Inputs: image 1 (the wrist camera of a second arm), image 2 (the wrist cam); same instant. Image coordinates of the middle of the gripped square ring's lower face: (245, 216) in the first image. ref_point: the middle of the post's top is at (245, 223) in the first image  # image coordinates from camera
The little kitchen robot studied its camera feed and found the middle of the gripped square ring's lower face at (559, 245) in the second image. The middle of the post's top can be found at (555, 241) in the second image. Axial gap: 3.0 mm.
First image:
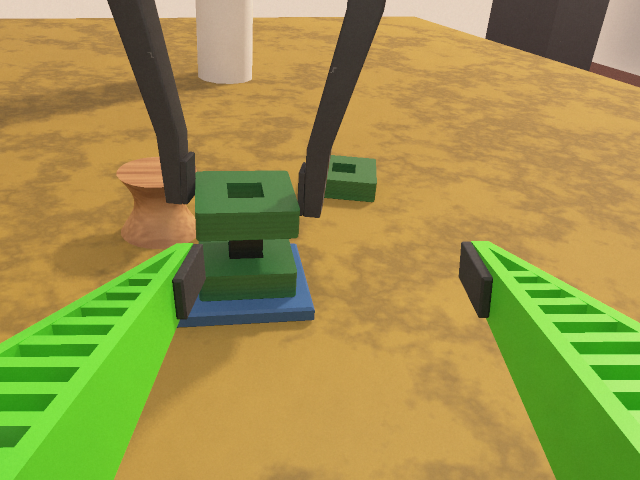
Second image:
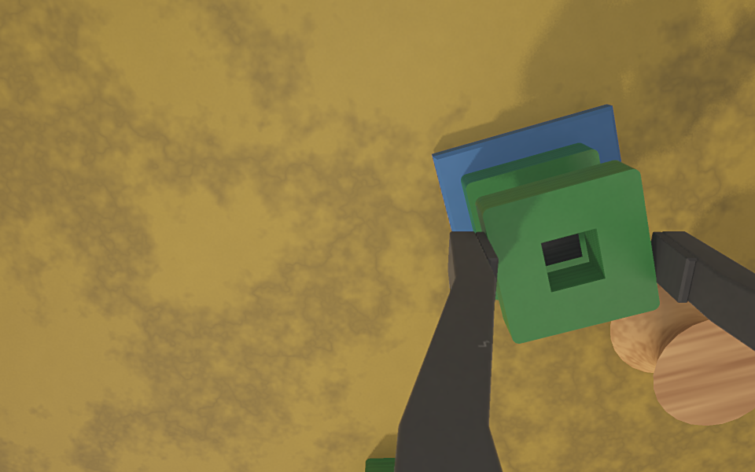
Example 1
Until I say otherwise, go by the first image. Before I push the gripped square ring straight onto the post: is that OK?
Yes. It's lined up and straight, so guide it straight on.
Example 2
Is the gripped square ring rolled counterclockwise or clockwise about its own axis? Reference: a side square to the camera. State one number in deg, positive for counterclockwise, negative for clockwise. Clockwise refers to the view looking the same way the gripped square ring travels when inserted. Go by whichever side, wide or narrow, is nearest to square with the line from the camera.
4
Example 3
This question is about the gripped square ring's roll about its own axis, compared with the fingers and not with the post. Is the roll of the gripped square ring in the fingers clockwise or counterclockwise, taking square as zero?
counterclockwise
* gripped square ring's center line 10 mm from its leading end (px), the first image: (245, 191)
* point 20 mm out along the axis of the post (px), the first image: (245, 173)
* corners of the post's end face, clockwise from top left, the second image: (527, 226), (574, 213), (582, 256), (536, 268)
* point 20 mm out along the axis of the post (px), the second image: (581, 271)
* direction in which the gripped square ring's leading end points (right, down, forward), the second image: [0.01, -0.32, 0.95]
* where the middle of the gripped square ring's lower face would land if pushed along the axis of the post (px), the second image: (555, 241)
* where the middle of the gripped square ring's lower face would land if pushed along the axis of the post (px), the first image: (245, 223)
